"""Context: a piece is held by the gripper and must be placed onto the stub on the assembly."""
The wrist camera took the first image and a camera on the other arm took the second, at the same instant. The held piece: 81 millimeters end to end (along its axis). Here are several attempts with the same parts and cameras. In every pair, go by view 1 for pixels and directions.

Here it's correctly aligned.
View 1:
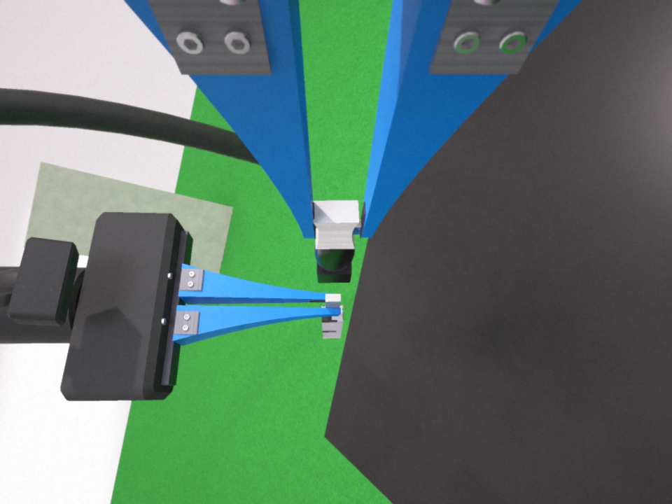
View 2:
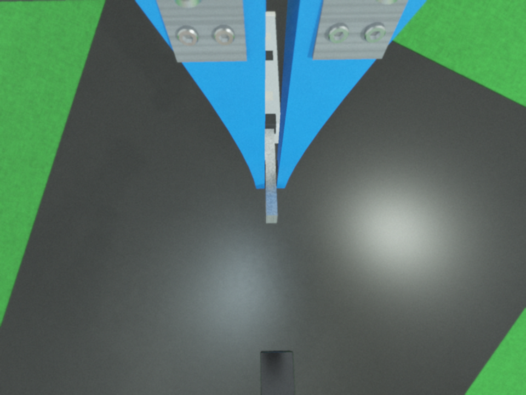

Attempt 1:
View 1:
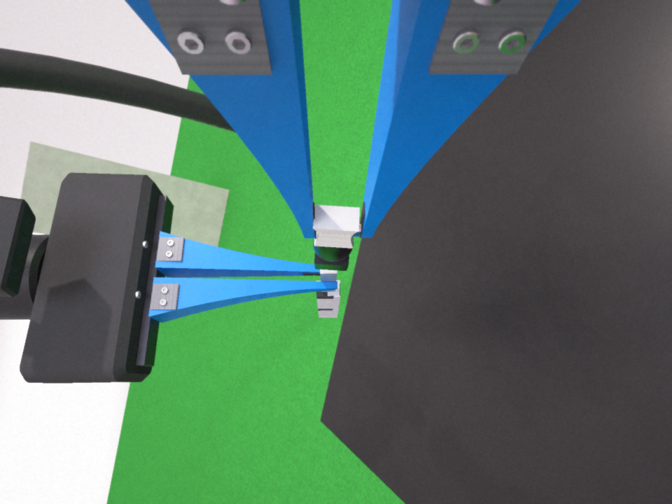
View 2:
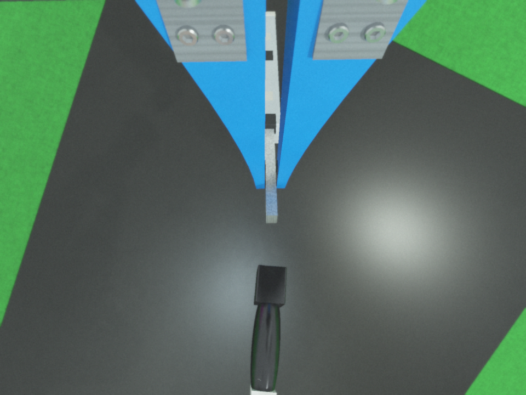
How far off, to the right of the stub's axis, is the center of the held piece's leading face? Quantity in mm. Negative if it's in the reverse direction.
+1.6
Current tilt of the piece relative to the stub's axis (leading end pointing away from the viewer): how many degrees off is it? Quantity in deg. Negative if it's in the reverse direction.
+5.6
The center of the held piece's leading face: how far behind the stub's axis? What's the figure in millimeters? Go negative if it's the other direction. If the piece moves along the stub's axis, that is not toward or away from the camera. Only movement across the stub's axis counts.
-1.1
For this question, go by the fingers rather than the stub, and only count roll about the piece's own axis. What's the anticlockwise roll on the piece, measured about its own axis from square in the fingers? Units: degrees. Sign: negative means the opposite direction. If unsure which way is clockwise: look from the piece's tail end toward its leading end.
-4.1
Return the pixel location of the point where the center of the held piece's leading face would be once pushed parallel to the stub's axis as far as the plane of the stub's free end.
(330,271)
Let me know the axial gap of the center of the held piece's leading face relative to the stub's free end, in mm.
26.5

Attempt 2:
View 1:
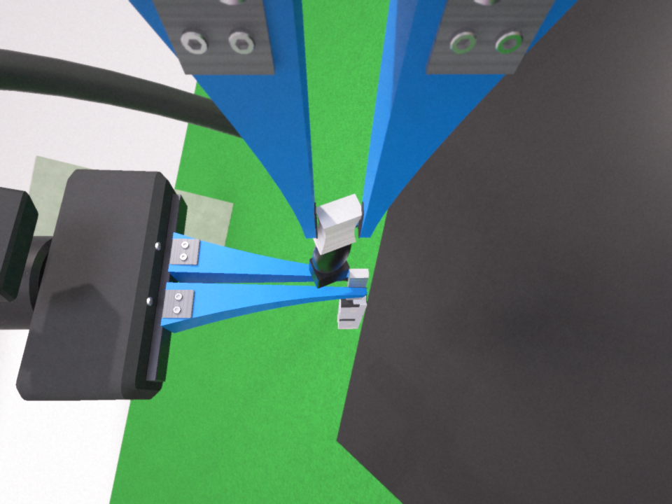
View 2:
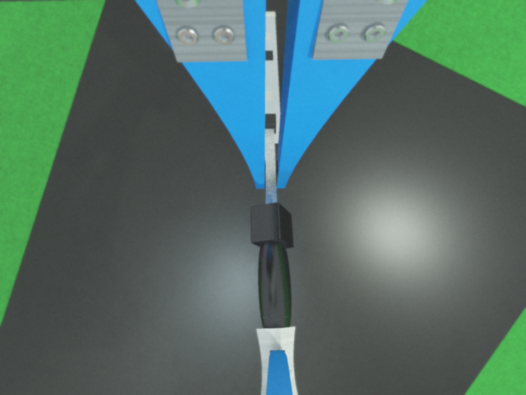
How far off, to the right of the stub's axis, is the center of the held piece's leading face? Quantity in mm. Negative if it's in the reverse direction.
-18.9
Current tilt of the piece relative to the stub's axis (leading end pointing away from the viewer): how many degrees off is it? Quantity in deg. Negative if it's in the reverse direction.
-1.1
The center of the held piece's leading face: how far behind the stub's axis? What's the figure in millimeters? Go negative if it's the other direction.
-3.0
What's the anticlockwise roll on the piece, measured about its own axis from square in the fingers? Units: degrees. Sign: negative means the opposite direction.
+22.6
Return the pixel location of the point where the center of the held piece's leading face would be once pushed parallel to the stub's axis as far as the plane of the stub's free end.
(327,274)
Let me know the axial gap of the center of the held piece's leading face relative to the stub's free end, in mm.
2.9

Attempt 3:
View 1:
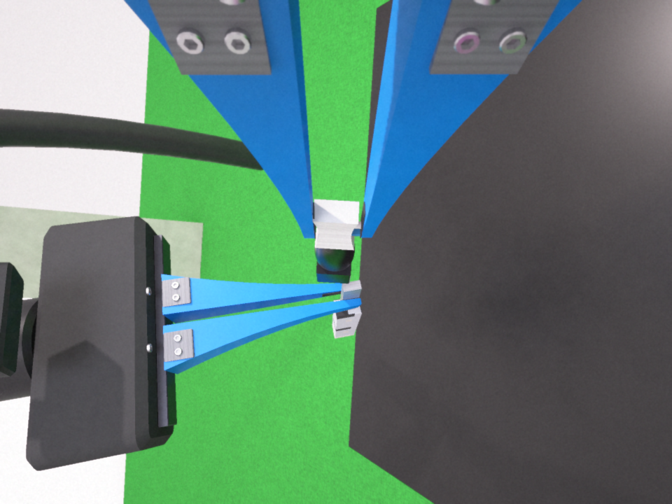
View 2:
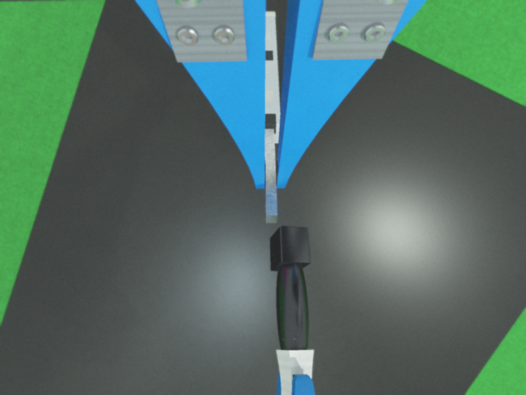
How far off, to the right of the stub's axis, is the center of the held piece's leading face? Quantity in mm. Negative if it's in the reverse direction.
-11.9
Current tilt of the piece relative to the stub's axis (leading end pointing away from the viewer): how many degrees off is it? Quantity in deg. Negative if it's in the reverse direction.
+0.3
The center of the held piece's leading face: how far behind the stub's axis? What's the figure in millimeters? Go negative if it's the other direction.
+4.1
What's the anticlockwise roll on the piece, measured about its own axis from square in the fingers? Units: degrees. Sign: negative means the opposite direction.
-4.5
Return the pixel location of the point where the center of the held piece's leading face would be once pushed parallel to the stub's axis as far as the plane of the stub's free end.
(333,277)
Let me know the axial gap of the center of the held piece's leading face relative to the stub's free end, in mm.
11.3

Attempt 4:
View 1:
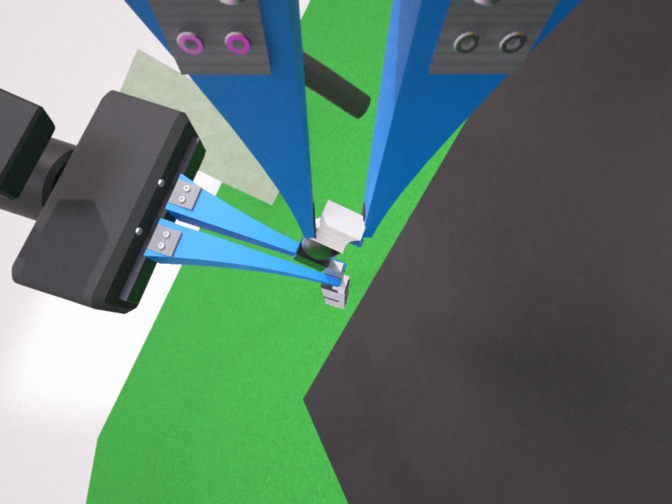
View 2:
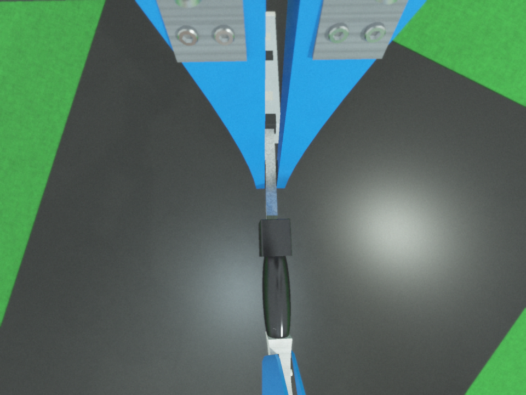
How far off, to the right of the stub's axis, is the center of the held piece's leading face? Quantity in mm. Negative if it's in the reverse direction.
-13.2
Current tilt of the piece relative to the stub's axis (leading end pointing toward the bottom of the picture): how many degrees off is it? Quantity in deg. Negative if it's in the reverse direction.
-3.6
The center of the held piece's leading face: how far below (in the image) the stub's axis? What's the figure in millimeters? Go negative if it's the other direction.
-4.5
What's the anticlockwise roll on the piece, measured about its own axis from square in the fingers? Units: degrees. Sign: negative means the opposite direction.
-22.8
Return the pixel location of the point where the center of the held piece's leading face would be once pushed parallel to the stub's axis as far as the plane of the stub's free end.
(312,257)
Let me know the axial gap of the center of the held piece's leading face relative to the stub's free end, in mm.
6.5
